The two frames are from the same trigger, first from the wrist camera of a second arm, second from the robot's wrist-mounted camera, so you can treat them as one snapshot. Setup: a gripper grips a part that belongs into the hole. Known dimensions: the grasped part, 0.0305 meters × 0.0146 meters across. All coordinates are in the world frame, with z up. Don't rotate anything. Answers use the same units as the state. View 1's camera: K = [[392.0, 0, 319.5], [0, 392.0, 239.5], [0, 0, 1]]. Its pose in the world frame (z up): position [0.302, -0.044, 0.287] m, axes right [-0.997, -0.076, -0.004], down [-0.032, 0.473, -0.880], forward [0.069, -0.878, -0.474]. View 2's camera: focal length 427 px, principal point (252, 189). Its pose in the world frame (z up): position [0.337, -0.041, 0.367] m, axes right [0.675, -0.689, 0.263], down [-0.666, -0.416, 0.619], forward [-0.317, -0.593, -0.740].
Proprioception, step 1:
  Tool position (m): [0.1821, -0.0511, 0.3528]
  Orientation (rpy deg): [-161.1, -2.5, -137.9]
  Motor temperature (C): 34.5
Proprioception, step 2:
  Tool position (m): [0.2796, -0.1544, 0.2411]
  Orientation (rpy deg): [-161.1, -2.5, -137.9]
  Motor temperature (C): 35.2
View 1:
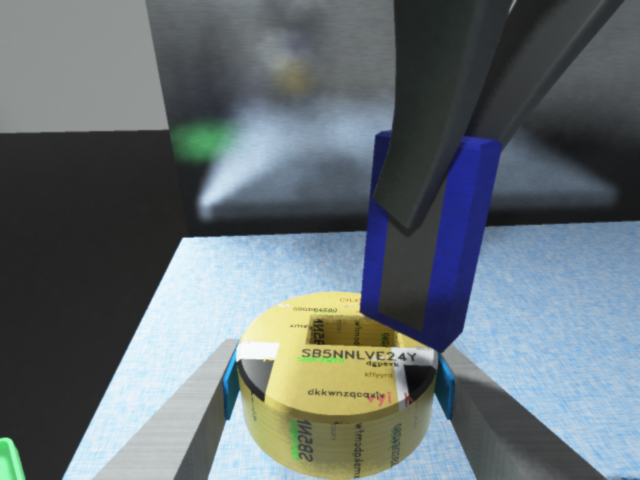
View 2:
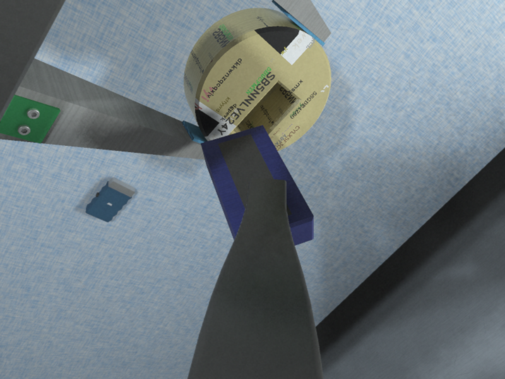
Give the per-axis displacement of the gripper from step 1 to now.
[0.0975, -0.1033, -0.1117]
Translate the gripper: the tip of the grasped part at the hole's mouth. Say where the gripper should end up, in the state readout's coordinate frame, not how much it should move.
[0.2974, -0.1649, 0.2286]
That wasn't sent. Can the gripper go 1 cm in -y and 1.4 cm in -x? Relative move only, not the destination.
[-0.0140, -0.0100, 0.0000]
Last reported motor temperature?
35.2 C
